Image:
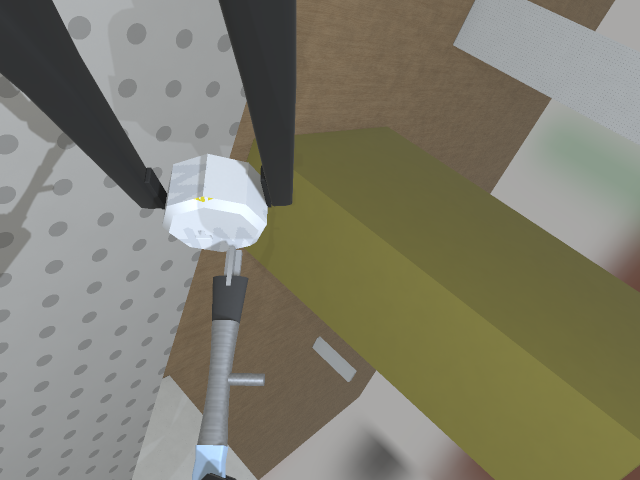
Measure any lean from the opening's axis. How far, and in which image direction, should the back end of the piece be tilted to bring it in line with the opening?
2° to the right
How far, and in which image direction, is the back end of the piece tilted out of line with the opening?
2° to the left
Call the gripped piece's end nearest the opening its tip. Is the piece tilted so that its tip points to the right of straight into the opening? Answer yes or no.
yes
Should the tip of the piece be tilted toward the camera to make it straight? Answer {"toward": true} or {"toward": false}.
{"toward": false}
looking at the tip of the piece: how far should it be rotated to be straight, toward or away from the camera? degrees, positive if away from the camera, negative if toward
+3°
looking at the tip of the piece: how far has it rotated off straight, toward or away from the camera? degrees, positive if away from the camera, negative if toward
-3°
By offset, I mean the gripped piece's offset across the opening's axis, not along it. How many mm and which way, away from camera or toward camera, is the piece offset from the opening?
1.3 mm away from the camera.
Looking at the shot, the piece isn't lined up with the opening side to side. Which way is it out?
Right
